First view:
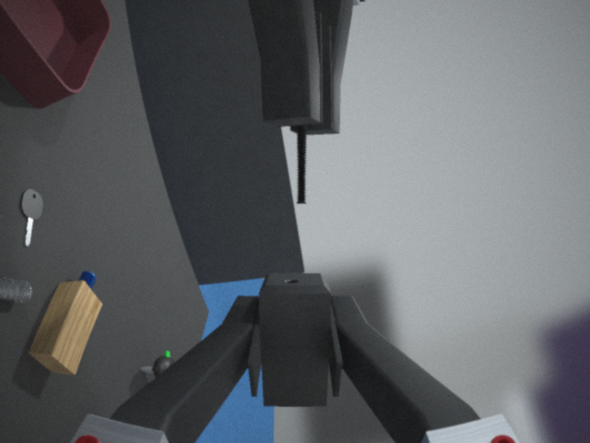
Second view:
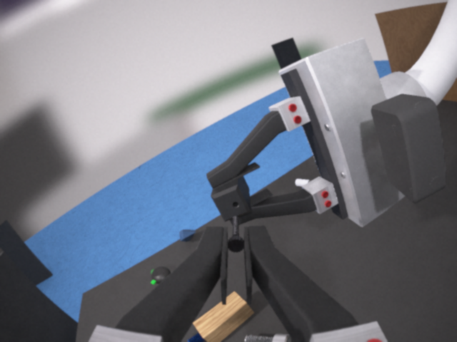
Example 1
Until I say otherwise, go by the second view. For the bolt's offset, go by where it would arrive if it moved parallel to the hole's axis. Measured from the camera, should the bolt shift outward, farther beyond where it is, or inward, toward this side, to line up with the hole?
Outward
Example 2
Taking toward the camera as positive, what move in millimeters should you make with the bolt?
-3 mm
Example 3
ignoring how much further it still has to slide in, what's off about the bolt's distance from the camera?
it's too close
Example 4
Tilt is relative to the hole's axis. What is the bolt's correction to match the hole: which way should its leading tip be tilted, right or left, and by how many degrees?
Right, 2 degrees
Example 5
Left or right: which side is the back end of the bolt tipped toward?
Right
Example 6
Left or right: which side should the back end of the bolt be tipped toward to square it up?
Left
